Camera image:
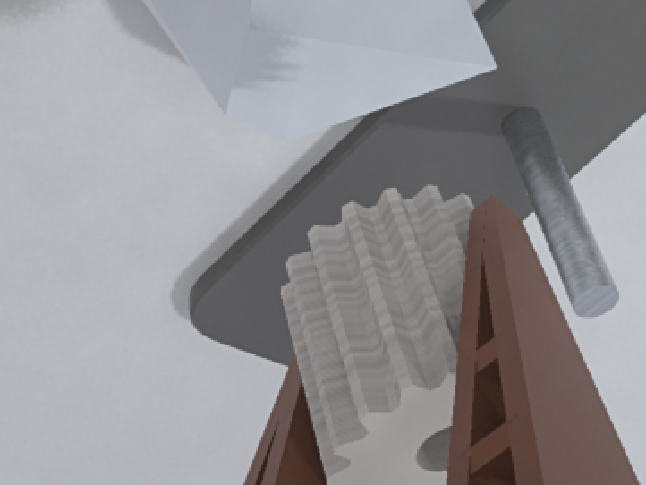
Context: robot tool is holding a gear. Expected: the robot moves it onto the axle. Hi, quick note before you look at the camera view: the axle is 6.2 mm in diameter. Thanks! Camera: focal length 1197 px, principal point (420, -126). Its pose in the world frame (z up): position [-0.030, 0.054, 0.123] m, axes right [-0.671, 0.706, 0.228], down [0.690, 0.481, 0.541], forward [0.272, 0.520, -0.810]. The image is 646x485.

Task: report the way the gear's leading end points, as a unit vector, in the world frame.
[0.06, -0.03, -1.00]
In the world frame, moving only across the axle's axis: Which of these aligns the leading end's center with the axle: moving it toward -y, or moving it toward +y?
+y
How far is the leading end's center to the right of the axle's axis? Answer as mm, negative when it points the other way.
-21
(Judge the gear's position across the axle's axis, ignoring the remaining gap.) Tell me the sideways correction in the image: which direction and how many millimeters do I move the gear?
Right, 21 mm
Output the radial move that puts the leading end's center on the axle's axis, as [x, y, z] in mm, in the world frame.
[-0.2, 38.6, 0.0]
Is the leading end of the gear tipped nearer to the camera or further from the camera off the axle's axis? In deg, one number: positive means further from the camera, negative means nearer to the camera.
0.0
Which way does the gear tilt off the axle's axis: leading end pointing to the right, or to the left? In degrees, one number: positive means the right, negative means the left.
-3.7
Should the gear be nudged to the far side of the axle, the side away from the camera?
Yes
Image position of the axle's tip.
(596, 301)
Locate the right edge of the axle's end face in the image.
(619, 293)
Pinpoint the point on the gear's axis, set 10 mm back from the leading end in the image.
(417, 347)
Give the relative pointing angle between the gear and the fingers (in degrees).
19.4
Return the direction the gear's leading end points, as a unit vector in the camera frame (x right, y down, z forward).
[-0.29, -0.52, 0.80]
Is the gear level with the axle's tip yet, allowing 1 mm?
no
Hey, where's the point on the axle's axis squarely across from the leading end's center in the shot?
(623, 365)
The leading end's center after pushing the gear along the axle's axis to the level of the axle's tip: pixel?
(372, 198)
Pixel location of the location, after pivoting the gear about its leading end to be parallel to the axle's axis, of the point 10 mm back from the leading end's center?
(411, 349)
